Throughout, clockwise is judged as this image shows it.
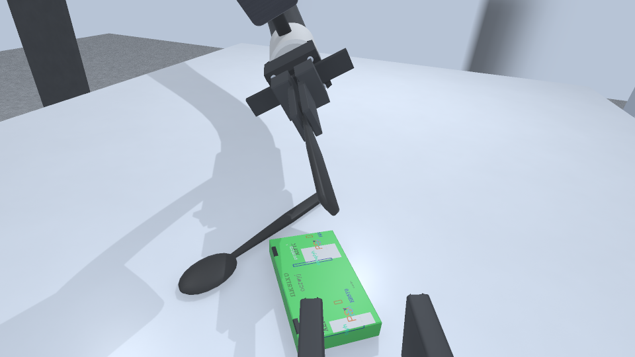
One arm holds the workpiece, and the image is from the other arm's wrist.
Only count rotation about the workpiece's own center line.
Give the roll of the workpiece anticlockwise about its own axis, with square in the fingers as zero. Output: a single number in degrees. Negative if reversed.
15
